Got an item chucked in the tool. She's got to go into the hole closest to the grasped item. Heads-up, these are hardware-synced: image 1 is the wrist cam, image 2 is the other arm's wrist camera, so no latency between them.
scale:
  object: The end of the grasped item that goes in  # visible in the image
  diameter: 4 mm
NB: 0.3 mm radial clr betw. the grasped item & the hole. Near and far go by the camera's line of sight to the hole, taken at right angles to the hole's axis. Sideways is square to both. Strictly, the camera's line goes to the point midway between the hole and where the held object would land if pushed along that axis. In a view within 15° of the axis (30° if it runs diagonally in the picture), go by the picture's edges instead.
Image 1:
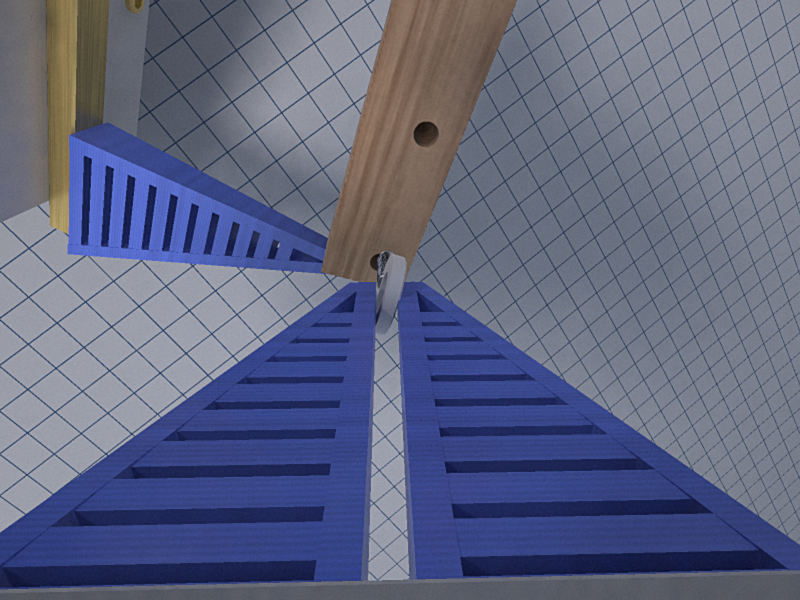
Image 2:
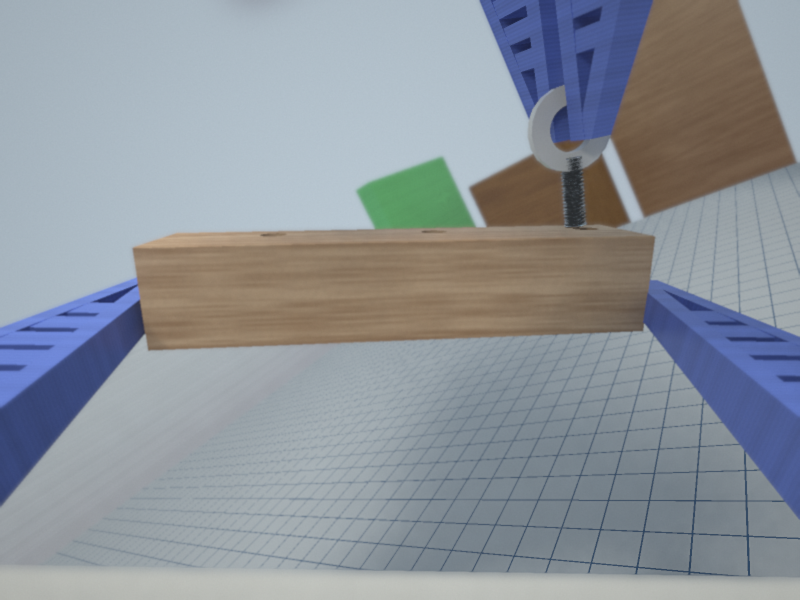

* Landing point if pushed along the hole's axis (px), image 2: (575,228)
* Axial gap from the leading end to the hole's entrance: 0.5 mm
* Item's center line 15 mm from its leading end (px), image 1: (387,290)
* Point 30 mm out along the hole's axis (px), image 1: (378,365)
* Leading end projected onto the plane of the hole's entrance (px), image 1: (387,258)
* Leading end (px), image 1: (387,259)
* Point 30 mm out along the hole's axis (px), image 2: (602,45)
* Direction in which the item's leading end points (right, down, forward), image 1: [-0.03, -0.44, 0.90]
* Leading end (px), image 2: (575,225)
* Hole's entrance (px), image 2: (585,228)
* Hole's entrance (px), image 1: (380,262)
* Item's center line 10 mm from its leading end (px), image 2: (571,169)
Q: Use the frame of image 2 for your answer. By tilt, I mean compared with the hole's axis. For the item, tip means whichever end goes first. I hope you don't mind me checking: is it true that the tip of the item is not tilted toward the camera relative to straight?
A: Yes
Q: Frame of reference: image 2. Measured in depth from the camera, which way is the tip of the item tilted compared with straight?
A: Away from the camera
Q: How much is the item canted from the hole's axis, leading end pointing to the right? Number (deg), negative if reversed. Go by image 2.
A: 8
